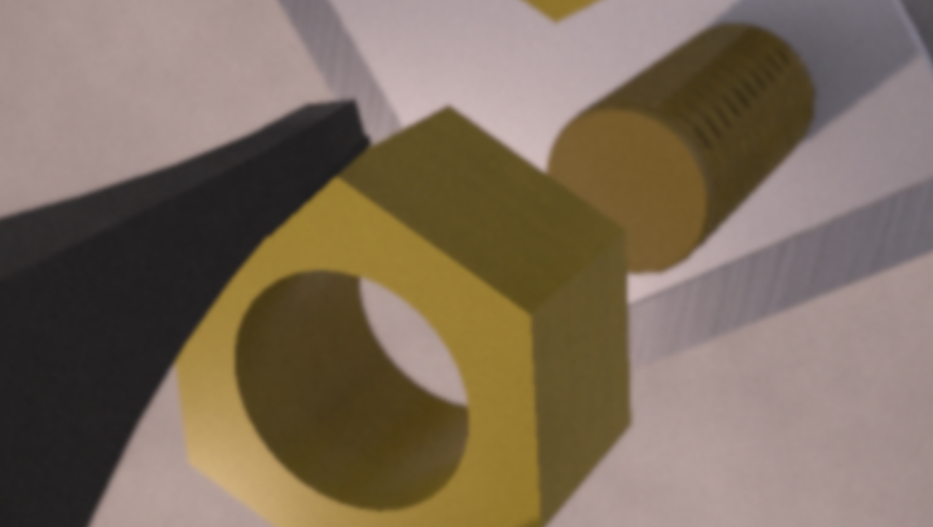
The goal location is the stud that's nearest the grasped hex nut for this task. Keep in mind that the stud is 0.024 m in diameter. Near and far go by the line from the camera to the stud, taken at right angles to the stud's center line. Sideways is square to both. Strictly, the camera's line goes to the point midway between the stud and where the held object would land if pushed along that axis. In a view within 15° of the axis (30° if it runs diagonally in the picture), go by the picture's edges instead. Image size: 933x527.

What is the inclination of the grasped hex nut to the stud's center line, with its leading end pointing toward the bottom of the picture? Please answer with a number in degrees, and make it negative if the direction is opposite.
0
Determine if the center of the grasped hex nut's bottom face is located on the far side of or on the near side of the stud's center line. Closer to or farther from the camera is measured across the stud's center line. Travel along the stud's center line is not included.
Far side
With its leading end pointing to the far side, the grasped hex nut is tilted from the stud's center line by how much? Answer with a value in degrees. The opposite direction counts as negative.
0
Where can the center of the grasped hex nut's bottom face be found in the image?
(463,302)
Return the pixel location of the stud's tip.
(626,192)
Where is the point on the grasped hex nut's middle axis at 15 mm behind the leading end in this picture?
(382,366)
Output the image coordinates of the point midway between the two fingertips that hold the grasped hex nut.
(404,348)
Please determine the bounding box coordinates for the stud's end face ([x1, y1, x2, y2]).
[548, 110, 705, 271]
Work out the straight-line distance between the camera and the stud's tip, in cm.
18.6 cm
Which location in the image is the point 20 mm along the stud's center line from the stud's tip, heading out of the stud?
(552,253)
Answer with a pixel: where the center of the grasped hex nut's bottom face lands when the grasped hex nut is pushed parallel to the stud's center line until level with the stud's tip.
(599,193)
